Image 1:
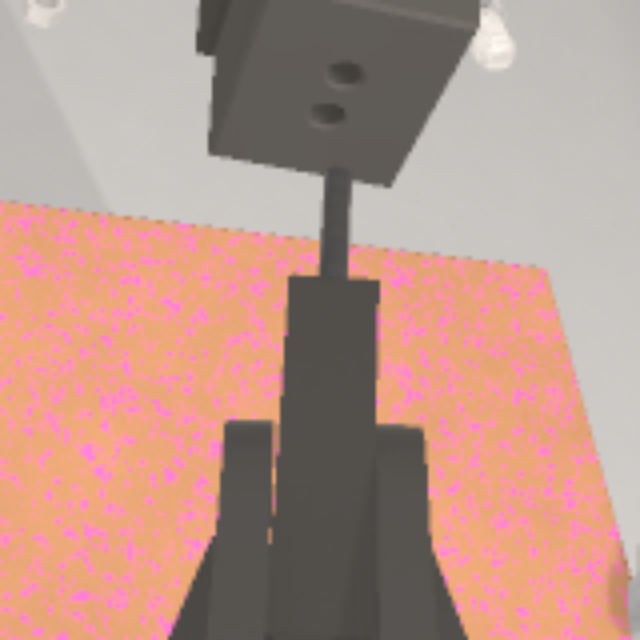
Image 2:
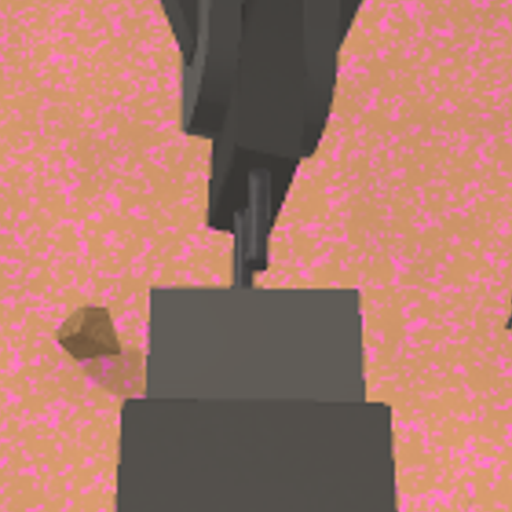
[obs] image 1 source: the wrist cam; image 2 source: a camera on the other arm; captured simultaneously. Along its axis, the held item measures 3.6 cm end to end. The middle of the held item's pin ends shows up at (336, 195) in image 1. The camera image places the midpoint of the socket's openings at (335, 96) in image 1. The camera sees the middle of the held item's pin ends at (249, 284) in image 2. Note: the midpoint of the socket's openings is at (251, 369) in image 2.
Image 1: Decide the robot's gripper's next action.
Roll the held item 14° clockwise, as seen from its tail end. Then guide it straight in.
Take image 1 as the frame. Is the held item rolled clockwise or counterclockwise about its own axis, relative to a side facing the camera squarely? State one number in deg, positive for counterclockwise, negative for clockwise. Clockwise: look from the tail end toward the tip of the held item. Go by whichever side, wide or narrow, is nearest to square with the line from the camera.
-1
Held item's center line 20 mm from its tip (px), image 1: (325, 435)
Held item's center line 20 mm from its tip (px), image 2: (255, 125)
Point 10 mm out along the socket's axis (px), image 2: (251, 279)
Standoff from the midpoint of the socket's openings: 9.4 mm
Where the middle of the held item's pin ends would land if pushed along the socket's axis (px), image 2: (249, 369)
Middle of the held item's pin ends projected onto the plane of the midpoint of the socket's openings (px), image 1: (337, 97)
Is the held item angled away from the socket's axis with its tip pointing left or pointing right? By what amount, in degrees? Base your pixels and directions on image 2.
2° left
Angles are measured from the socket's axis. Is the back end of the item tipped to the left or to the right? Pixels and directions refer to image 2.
right
